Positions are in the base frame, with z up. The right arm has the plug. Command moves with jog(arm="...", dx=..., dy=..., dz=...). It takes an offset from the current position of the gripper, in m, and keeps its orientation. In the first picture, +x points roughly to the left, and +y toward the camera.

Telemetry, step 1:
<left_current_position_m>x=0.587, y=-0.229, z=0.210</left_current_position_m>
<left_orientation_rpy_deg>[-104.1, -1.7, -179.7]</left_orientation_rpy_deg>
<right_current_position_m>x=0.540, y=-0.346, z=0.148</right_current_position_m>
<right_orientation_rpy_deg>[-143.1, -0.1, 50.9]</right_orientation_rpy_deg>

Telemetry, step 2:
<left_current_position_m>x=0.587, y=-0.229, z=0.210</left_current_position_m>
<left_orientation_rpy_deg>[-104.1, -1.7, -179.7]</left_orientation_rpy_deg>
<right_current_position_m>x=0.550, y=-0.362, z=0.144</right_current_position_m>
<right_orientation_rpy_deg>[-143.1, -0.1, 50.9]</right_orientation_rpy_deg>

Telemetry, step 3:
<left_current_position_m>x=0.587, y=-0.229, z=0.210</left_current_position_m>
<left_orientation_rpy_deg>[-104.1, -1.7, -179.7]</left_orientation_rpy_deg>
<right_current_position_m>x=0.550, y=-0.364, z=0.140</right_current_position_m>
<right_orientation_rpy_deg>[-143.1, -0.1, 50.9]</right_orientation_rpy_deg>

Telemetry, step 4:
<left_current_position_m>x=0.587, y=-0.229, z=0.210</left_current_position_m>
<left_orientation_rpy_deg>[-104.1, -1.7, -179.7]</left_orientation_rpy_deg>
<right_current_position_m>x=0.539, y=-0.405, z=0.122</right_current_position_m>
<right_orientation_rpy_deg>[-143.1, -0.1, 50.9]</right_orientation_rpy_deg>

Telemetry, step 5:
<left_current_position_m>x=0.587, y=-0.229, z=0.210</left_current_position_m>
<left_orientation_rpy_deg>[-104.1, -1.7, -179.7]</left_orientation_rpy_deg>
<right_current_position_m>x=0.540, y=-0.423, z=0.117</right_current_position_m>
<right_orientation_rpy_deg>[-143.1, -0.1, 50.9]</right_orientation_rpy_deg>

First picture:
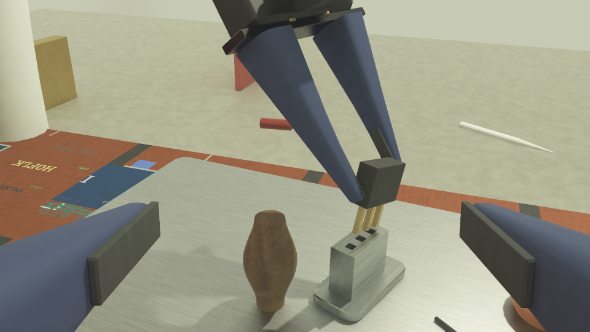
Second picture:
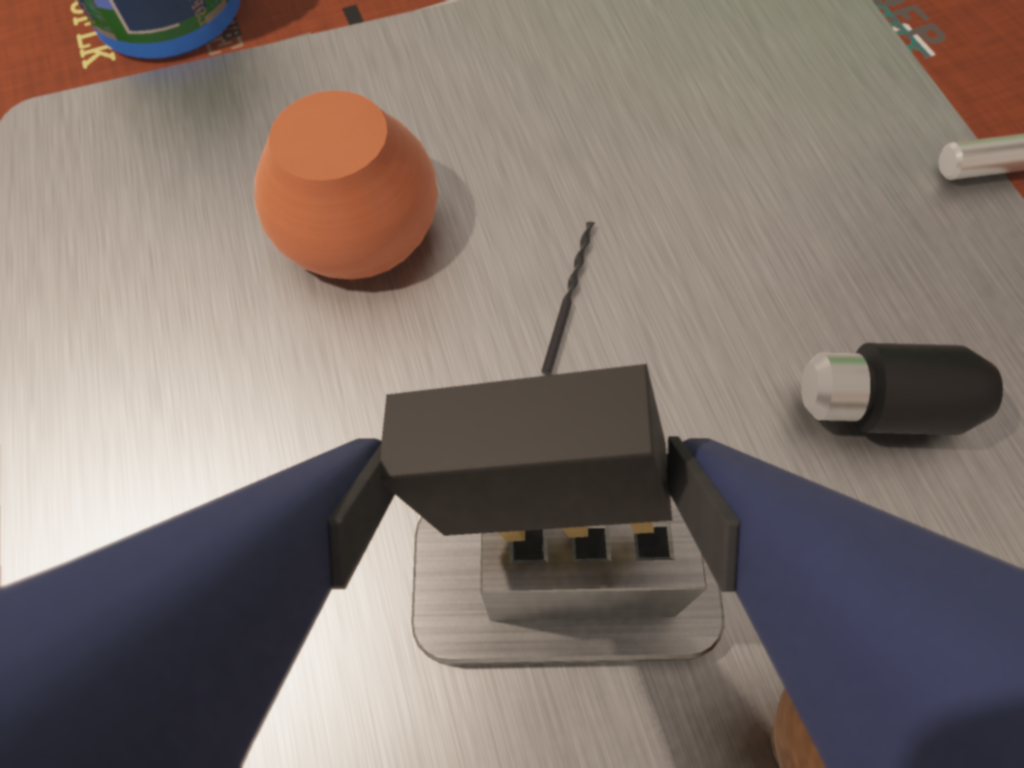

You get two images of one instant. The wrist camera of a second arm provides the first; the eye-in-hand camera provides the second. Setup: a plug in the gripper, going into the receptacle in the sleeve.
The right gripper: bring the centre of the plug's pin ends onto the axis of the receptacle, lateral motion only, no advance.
jog(arm="right", dx=0.003, dy=0.001, dz=0.000)
